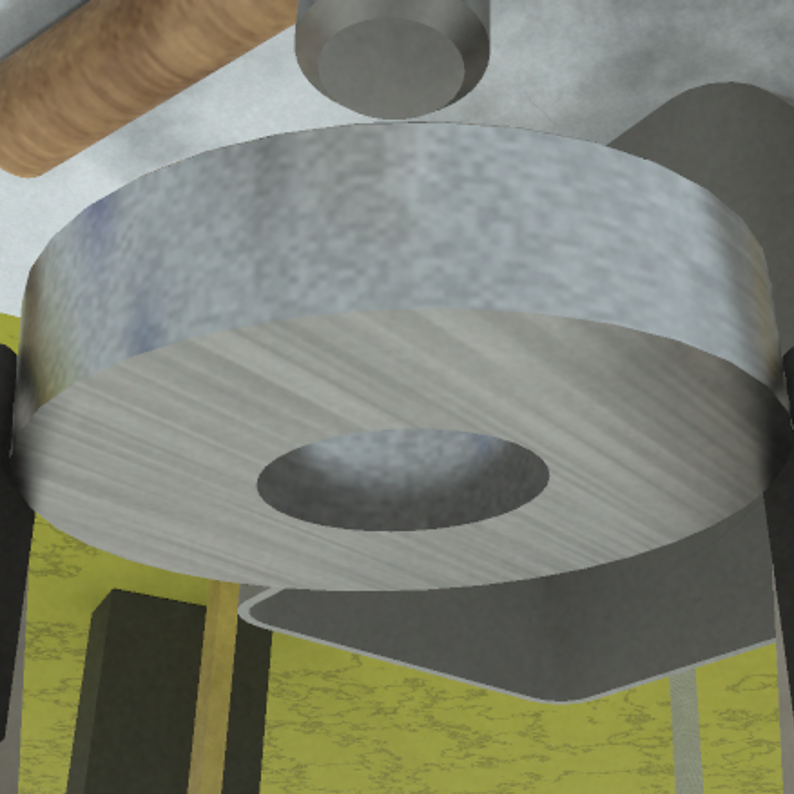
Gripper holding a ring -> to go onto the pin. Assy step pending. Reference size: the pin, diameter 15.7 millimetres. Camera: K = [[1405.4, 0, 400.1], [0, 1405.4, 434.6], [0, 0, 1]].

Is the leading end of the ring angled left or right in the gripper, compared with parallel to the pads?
left
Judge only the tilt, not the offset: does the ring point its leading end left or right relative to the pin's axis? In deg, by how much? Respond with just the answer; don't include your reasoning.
left, 4 degrees
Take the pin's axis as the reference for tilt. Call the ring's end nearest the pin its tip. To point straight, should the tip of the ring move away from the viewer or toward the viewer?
away
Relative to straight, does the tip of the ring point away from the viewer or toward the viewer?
toward
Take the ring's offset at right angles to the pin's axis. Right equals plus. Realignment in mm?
-1 mm
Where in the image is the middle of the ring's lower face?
(397, 332)
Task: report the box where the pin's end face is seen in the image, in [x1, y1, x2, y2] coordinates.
[318, 18, 464, 119]
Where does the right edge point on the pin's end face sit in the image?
(464, 74)
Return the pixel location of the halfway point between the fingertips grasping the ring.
(400, 384)
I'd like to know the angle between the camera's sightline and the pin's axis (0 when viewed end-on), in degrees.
48 degrees
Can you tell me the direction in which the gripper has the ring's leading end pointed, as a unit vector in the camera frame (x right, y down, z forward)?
[-0.03, -0.92, 0.38]
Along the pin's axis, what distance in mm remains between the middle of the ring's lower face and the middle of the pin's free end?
24 mm
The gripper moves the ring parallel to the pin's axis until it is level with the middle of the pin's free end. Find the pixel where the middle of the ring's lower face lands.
(408, 72)
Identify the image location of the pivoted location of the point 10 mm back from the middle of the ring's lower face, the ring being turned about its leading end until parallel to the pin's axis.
(392, 457)
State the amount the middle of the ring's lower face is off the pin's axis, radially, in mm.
1 mm
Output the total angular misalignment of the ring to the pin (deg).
7 degrees
